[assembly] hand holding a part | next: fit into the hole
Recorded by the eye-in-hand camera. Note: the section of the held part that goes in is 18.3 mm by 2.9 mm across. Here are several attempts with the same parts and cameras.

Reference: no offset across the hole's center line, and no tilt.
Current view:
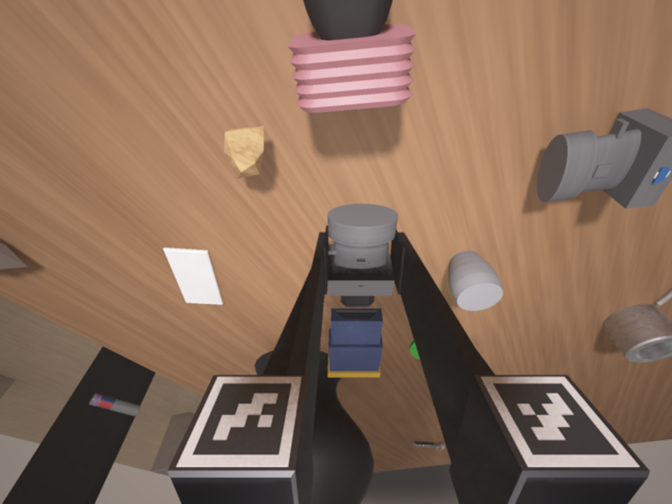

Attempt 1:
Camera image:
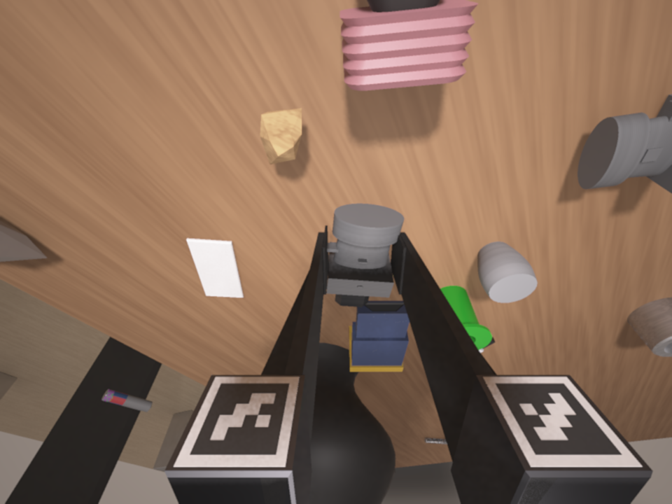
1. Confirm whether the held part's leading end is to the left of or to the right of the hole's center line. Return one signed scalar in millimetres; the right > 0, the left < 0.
-18

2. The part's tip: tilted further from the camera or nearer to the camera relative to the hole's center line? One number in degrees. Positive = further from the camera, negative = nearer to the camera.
-1

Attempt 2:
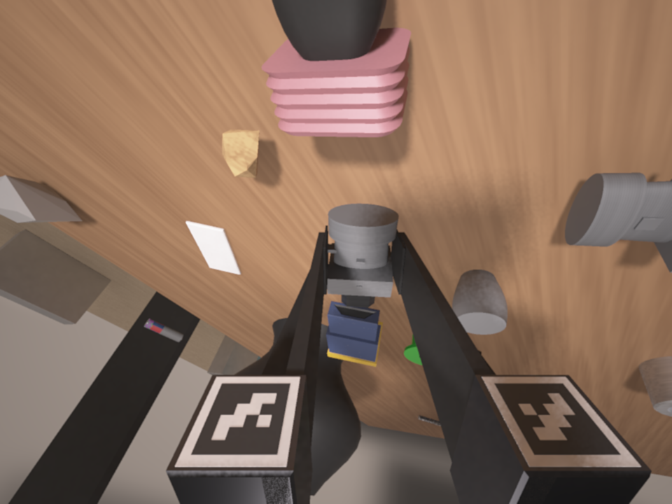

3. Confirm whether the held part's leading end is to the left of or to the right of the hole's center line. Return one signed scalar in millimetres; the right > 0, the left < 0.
2

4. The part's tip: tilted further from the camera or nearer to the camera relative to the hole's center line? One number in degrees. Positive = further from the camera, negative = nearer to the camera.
-9

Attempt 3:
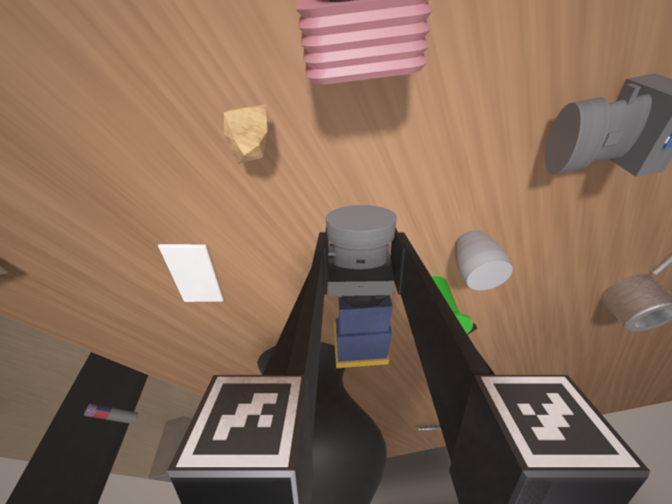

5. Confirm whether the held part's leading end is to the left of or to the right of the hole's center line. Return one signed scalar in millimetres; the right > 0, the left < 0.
-4

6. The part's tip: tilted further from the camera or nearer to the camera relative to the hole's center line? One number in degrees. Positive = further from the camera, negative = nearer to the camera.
2

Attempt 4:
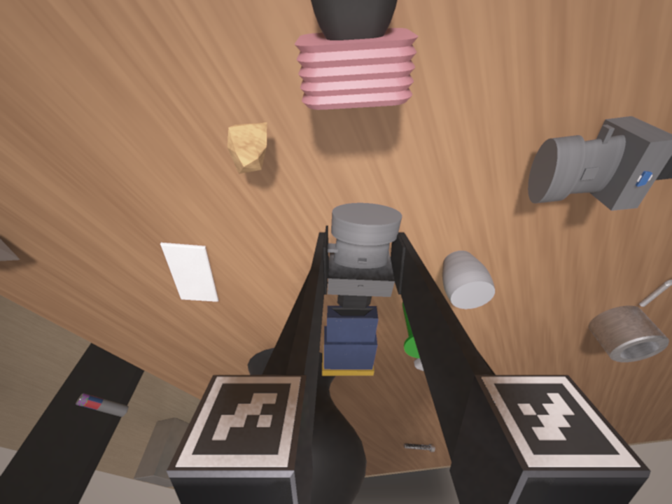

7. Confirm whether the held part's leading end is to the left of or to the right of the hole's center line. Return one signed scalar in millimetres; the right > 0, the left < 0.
0

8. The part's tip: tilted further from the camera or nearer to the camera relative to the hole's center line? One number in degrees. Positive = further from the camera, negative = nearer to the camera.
-1
